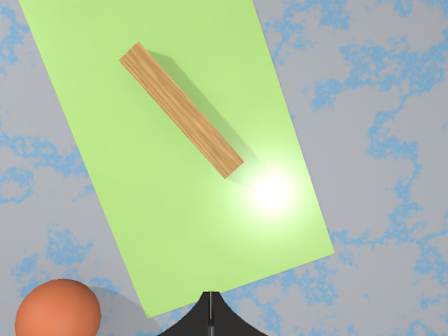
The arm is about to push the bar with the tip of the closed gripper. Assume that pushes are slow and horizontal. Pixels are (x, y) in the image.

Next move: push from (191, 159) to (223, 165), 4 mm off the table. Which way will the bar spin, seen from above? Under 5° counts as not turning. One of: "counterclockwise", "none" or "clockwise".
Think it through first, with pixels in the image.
In the image, it goes mostly right.
The center of mass is at (183, 113).
The push's line passes below the center of mass.
Pushing right, below the center of mass, turns it counterclockwise.
Answer: counterclockwise
